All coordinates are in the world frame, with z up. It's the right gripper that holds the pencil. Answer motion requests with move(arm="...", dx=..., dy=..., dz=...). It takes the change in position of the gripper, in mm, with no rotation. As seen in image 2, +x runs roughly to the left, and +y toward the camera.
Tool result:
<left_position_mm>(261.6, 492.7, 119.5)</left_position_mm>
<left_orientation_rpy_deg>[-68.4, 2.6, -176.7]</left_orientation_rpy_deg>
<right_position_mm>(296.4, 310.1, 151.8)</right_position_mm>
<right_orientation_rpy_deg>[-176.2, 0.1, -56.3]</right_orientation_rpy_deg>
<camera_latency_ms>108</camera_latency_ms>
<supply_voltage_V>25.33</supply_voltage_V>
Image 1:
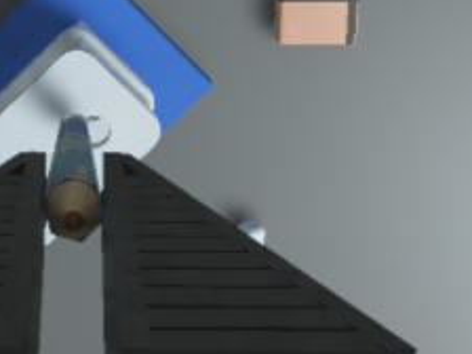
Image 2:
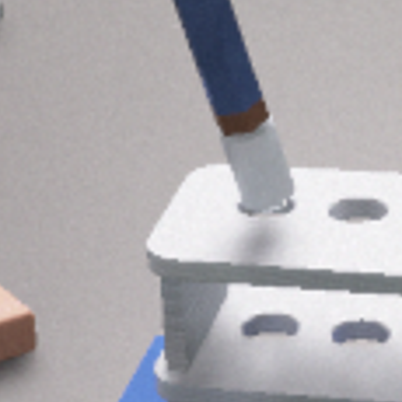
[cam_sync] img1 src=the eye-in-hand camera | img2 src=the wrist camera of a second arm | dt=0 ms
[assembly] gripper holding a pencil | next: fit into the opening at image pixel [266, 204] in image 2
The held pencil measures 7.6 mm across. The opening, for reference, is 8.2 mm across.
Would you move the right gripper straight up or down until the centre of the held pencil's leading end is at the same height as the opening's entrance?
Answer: move(arm="right", dx=0.0, dy=0.0, dz=-2.9)
